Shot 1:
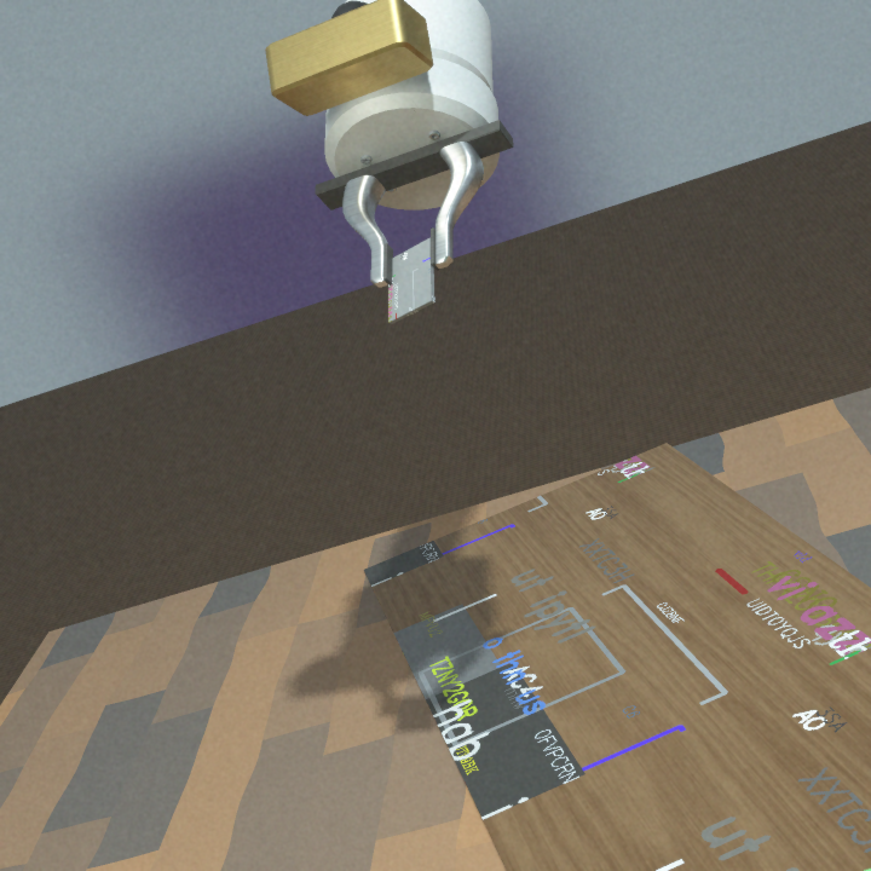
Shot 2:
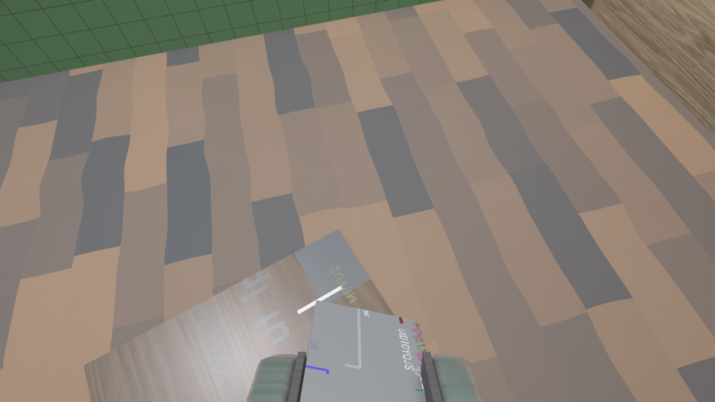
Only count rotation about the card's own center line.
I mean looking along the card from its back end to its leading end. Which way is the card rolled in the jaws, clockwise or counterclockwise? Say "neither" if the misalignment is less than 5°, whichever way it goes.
Clockwise
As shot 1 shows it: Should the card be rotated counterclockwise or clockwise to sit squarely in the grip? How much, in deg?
13° clockwise
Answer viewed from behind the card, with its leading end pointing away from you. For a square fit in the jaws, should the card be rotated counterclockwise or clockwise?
Counterclockwise
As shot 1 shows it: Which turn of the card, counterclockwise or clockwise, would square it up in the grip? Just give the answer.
Clockwise
